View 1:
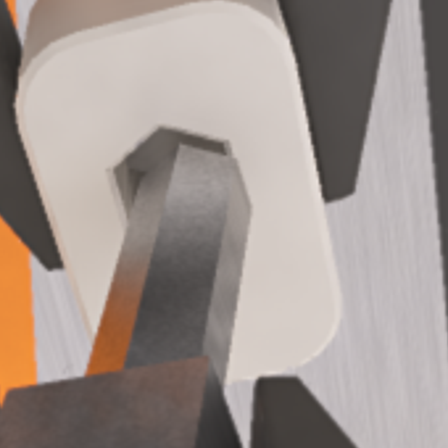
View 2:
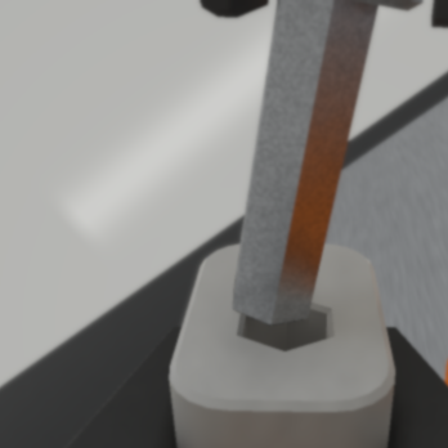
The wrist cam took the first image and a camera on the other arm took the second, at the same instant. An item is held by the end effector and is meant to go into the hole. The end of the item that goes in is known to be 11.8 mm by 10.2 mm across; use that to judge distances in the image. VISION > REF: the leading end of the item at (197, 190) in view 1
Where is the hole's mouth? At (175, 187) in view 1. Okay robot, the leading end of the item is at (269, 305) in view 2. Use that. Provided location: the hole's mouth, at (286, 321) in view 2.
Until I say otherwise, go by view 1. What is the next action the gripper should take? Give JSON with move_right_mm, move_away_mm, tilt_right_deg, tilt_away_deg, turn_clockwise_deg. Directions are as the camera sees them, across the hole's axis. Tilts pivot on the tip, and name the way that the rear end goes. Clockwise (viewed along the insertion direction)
{"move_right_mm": -2.2, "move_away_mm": 0.8, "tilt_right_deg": 10, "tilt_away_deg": -2, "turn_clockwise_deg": 4}
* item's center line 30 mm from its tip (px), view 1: (157, 371)
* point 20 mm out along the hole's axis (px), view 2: (286, 184)
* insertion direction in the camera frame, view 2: [0.00, 0.85, 0.52]
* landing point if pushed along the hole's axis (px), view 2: (269, 322)
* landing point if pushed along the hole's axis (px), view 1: (195, 178)
